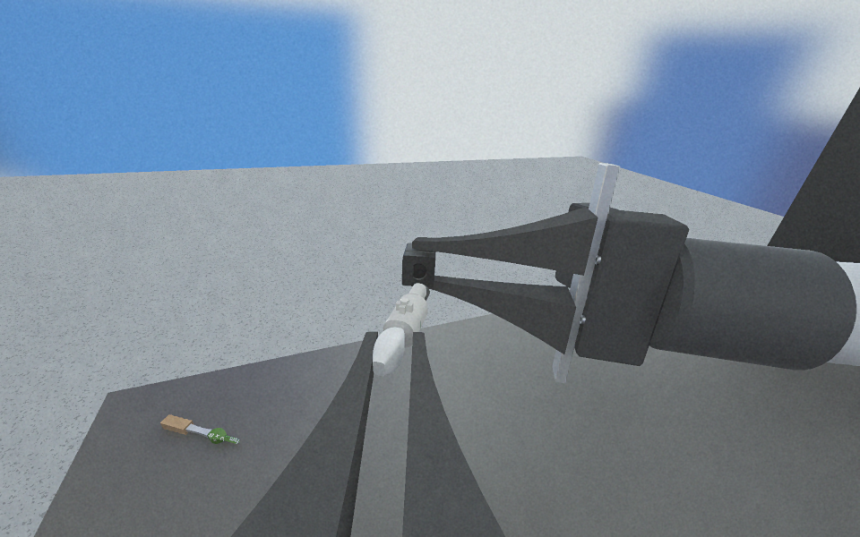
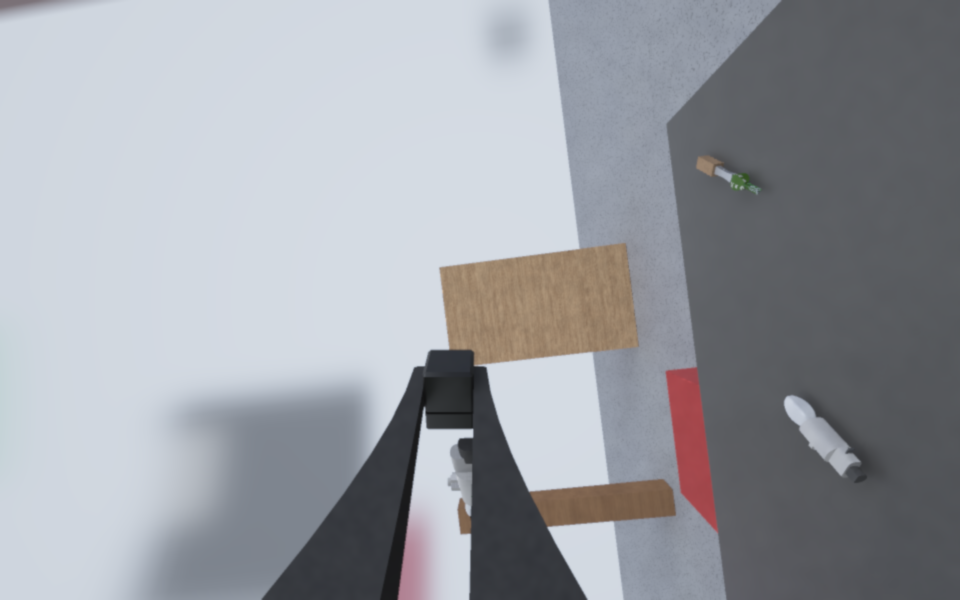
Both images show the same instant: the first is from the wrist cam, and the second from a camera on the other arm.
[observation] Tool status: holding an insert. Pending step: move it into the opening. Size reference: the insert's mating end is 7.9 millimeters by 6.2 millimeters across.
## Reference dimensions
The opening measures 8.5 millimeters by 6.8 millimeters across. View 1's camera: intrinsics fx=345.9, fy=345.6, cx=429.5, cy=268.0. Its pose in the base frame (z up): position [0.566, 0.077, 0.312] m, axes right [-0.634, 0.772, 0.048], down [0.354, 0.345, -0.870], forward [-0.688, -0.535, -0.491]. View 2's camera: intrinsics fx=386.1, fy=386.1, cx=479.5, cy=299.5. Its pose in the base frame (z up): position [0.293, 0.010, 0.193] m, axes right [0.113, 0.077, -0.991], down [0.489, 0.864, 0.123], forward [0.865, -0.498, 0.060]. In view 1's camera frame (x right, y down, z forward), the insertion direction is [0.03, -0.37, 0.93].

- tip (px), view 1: [422, 291]
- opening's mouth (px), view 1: [418, 271]
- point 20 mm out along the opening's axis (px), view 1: [415, 287]
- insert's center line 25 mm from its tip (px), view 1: [407, 318]
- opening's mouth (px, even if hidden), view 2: [451, 413]
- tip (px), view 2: [467, 442]
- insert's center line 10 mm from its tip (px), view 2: [470, 456]
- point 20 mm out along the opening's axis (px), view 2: [452, 452]
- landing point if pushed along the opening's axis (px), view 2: [466, 419]
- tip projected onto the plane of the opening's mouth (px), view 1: [423, 282]

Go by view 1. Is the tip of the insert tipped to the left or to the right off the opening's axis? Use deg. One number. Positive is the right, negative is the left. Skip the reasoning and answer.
+12

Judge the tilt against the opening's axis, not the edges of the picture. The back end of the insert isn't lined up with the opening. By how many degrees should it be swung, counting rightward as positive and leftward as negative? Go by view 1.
+12°

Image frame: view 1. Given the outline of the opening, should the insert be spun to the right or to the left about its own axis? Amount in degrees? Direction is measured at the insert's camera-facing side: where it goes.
right, 2 degrees

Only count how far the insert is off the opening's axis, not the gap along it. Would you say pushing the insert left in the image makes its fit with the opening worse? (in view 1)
No

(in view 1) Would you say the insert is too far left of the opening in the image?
No

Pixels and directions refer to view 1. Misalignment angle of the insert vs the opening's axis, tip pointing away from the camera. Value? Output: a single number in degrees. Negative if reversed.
-8

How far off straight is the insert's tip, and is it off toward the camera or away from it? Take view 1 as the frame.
8°, toward the camera

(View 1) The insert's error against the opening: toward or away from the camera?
Away

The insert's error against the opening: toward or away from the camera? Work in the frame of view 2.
Toward

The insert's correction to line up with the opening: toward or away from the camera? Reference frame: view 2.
Away

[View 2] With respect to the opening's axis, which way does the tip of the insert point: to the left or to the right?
left

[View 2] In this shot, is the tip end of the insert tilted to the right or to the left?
It's tilted to the left.
